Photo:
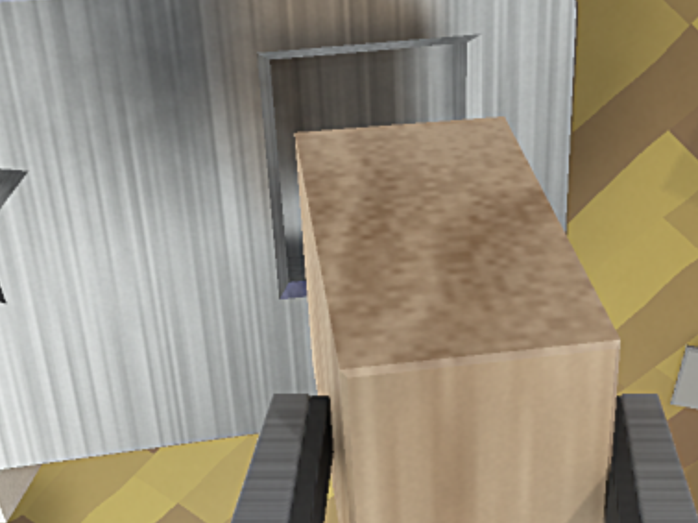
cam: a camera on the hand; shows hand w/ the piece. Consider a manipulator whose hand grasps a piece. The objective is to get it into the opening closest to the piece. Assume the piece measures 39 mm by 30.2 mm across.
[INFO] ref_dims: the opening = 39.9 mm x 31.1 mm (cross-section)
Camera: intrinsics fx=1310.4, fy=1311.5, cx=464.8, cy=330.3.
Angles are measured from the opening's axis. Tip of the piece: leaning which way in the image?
Right

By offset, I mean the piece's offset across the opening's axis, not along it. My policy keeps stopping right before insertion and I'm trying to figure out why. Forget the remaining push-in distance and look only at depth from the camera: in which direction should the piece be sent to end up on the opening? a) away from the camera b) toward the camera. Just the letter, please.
b
